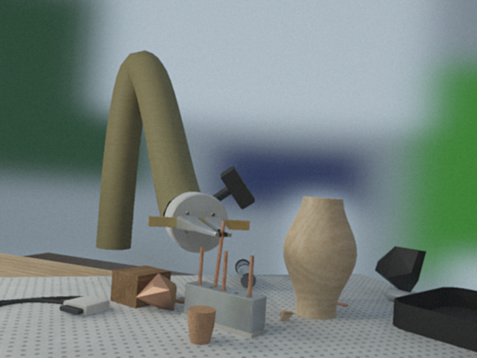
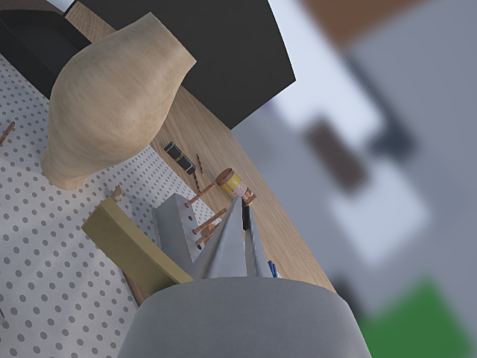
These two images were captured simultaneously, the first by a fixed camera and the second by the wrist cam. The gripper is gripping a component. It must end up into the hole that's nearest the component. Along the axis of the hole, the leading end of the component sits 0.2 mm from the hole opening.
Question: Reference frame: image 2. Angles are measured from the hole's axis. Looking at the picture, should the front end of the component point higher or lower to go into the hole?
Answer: higher
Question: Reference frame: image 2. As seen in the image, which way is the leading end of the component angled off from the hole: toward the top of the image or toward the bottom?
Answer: bottom
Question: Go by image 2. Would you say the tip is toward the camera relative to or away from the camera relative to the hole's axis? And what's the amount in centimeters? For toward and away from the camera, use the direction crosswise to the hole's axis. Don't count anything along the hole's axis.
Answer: Toward, 0.16 cm
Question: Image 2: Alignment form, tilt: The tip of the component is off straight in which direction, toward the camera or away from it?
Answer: The tip is off straight by 3° toward the camera.
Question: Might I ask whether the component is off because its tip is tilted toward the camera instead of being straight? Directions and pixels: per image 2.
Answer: Yes
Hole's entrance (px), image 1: [211, 287]
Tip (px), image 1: [215, 286]
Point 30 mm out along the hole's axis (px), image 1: [213, 258]
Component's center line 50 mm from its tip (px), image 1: [221, 239]
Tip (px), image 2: [196, 243]
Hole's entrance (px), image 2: [199, 246]
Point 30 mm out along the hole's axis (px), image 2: [224, 230]
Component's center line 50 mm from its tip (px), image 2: [238, 210]
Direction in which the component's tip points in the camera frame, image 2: [-0.75, 0.65, 0.15]
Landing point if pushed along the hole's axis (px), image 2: [196, 244]
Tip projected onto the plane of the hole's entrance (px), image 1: [215, 287]
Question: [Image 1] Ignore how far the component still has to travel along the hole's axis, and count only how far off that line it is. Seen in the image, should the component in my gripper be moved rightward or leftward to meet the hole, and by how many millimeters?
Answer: Leftward, 3.9 mm
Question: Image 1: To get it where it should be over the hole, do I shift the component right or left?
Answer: left
